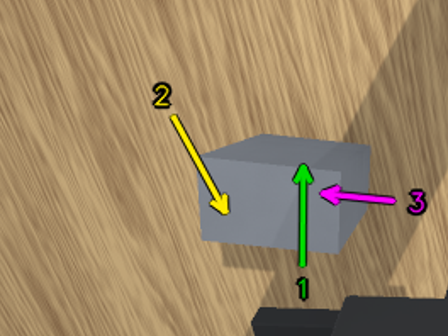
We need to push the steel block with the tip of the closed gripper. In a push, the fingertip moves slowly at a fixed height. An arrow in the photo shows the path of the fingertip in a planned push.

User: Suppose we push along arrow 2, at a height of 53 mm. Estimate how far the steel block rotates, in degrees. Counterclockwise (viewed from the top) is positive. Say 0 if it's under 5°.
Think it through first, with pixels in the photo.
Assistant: The push goes from (173, 117) to (225, 211).
In the photo, it goes mostly down.
The center of mass is at (296, 187). Projected to the push's height, it's at (283, 196).
The push's line passes left of the center of mass.
Pushing down, left of the center of mass, turns it counterclockwise.
Answer: 16
